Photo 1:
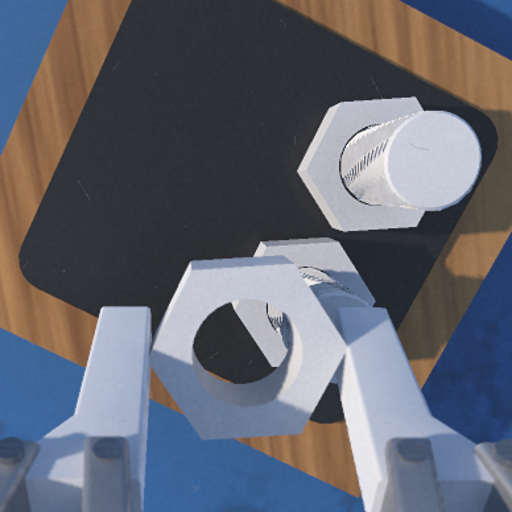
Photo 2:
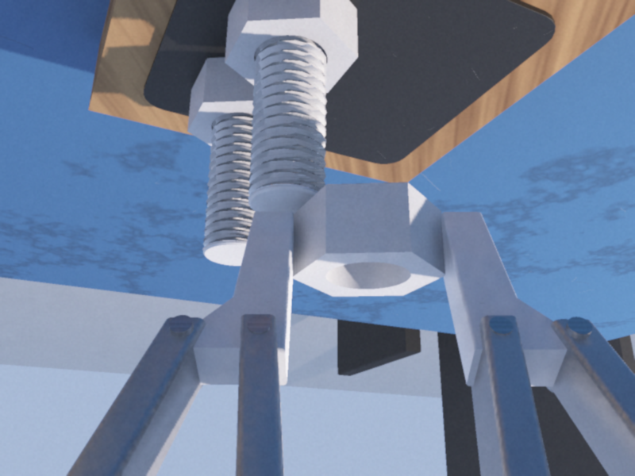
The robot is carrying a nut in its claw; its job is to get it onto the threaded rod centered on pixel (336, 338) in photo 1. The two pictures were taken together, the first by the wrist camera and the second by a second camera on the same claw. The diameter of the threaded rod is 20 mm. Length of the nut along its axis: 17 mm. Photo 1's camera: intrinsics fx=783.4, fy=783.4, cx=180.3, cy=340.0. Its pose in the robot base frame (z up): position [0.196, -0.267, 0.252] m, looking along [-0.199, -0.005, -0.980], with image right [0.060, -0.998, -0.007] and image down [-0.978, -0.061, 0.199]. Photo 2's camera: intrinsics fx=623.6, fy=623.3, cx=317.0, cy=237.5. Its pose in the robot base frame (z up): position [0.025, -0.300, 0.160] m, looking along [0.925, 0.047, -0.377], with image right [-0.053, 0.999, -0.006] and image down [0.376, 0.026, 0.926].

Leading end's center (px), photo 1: [240, 336]
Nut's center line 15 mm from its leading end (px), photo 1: [246, 351]
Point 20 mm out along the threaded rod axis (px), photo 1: [357, 360]
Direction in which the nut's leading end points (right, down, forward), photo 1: [0.01, -0.20, 0.98]
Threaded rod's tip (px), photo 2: [286, 205]
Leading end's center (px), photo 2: [366, 211]
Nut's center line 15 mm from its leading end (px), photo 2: [368, 268]
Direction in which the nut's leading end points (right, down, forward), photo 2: [0.01, -0.93, 0.38]
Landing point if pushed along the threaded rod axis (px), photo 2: [366, 207]
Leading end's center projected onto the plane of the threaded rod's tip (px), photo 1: [240, 334]
